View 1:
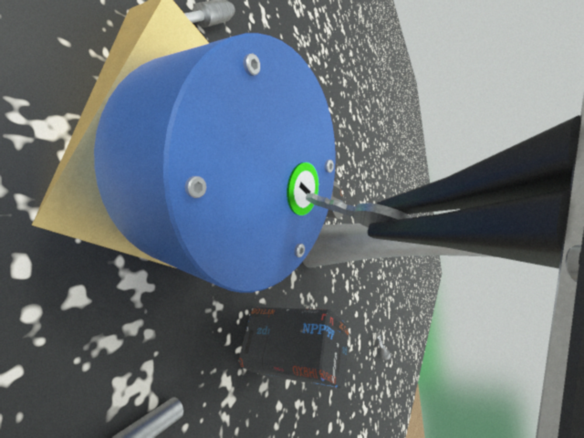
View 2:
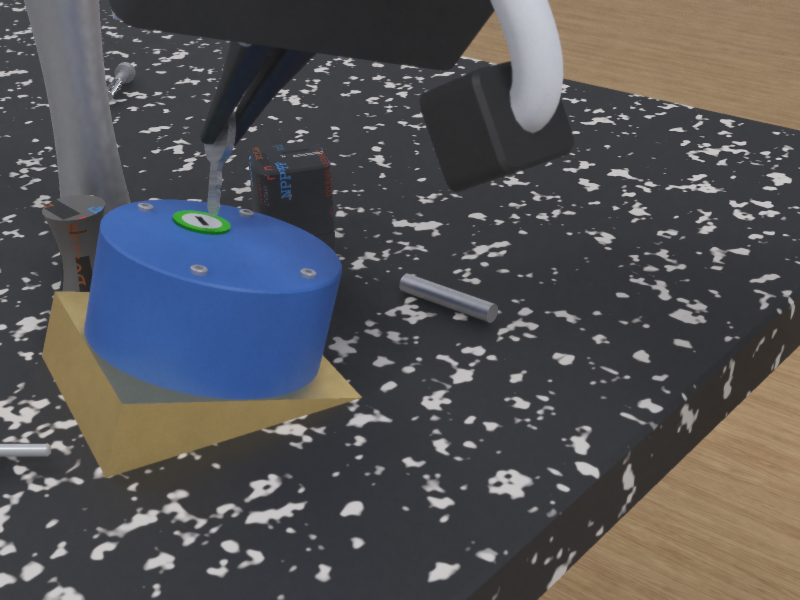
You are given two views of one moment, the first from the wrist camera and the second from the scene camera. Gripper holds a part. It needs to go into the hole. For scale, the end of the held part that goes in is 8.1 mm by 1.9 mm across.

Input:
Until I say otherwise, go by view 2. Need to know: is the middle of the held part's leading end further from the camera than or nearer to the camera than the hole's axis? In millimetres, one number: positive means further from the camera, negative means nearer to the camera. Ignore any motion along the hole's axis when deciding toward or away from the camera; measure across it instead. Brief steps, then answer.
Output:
View 2: tip at (213, 215), hole at (201, 220)
View 1: tip at (306, 196), hole at (304, 189)
Let g be the gap along the axis, d the offset away from view 2's camera, and s the offset to the right in view 2
s ≈ 3.5 mm
In view 2 it looks 2.6 mm out along the axis: 0.95 g + 0.32 d = 2.6
In view 1 it looks 2.7 mm across the axis (down is positive): 0.73 d + 0.69 s = 2.7
Solving: g = 2.6 mm, d = 0.4 mm
=> 0.4
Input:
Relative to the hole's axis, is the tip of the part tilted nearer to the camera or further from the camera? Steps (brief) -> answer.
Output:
If it were straight, the part would be seen about 72° from end-on
It's seen about 91° from end-on
Its back end leans 91 - 72 = 19° further from the camera, so its tip points nearer to the camera
=> nearer
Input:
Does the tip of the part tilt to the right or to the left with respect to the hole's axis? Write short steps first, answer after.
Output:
Tip at (213, 215)
20 mm back along its center line: (217, 158)
If it were straight, that would be at (223, 161)
The difference has a component of 6.1 px to the left
At about 2.91 px/mm, that's 6.1 / 2.91 = 2.1 mm
Its back end leans asin(2.1 / 20) = 6° that way, so its tip points to the right
=> right
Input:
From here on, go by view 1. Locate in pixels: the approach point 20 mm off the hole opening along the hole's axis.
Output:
(352, 195)
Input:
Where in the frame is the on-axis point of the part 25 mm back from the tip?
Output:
(372, 217)
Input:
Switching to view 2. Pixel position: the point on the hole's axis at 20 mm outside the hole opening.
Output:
(211, 167)
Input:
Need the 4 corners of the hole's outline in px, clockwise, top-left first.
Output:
(194, 216), (201, 216), (209, 225), (202, 225)
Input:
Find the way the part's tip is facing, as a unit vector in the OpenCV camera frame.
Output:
[-0.08, 1.00, 0.03]
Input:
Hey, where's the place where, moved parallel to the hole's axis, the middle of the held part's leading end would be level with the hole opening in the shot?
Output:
(211, 222)
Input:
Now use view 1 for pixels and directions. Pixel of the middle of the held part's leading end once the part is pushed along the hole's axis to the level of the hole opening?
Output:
(300, 195)
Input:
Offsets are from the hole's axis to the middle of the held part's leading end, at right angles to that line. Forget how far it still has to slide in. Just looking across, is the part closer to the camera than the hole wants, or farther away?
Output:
closer
